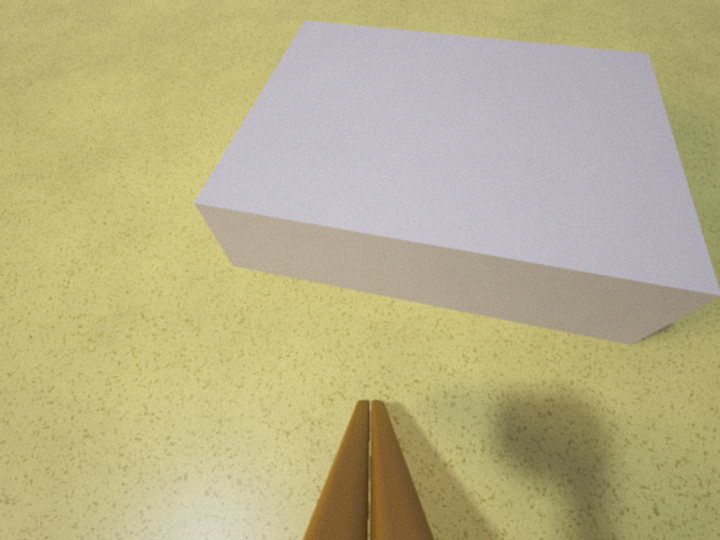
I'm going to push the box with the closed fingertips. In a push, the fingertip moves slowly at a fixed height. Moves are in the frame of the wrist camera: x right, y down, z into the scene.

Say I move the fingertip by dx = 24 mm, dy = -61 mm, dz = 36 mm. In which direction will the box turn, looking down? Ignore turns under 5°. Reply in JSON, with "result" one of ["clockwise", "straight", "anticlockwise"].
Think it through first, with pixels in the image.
The push goes from [370, 407] to [423, 234].
In the image, it goes mostly up.
The center of mass is at [443, 158]. Projected to the push's height, it's at [441, 168].
The push's line passes through the center of mass.
Pushing up, through the center of mass, slides it with almost no turn.
Answer: {"result": "straight"}
